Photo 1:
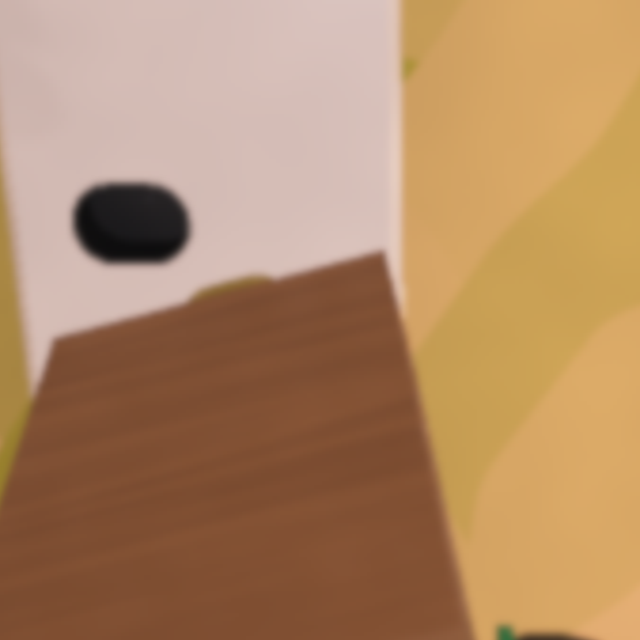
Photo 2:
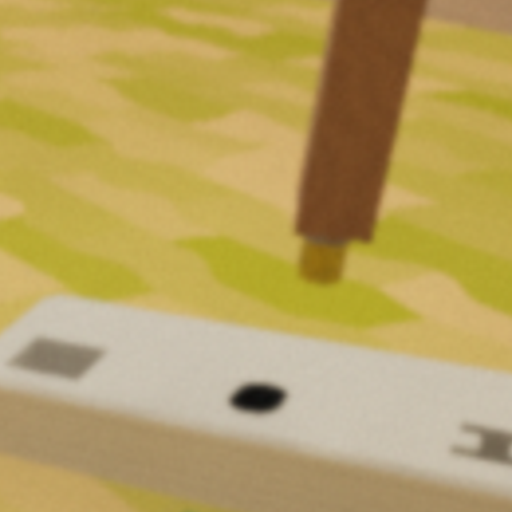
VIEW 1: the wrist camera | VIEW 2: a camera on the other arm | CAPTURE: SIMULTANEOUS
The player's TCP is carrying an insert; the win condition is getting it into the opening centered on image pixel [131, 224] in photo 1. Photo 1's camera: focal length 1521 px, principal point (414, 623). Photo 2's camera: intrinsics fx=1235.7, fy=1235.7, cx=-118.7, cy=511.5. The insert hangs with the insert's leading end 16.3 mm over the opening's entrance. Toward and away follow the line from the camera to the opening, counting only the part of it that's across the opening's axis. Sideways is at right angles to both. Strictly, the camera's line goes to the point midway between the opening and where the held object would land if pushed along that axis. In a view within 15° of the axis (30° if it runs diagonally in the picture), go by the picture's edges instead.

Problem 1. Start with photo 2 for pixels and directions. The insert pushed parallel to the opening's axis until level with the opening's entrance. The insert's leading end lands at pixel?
(303, 372)

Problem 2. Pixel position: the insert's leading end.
(318, 275)

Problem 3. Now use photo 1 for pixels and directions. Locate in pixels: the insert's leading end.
(238, 313)

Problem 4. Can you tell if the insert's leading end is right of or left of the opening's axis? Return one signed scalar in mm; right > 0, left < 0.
12.2

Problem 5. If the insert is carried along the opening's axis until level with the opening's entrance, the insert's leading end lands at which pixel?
(255, 262)

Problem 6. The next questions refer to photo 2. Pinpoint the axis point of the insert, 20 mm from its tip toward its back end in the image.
(346, 140)

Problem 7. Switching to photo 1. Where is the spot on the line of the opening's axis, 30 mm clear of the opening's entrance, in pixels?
(70, 321)

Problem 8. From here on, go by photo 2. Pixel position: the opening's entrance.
(258, 397)

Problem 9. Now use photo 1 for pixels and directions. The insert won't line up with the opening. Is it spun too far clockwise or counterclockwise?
It's spun 14° too far counterclockwise.

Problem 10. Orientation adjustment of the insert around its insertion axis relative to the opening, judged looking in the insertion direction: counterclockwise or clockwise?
clockwise

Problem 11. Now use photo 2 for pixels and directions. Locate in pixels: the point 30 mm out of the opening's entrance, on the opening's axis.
(283, 206)

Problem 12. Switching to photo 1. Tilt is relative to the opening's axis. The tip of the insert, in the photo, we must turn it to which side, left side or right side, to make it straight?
right

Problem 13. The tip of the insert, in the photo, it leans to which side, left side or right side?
left

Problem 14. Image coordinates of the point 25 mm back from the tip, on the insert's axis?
(233, 429)
